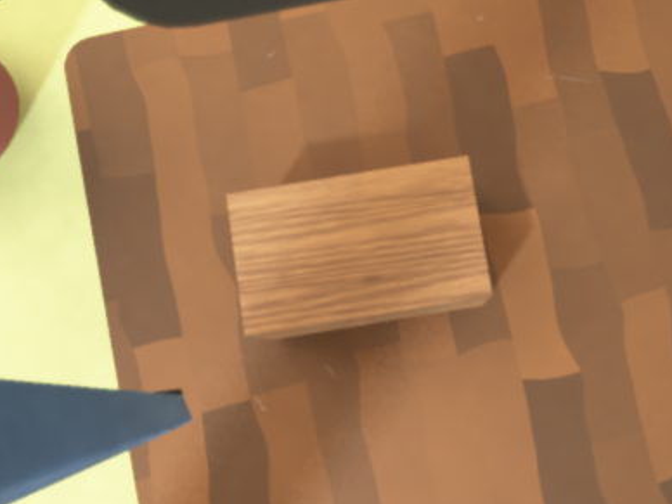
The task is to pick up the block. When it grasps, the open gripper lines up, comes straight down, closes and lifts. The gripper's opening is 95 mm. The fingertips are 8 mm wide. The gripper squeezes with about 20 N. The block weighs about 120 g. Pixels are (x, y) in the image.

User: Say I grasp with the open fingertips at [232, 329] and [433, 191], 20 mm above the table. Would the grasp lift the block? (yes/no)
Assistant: no
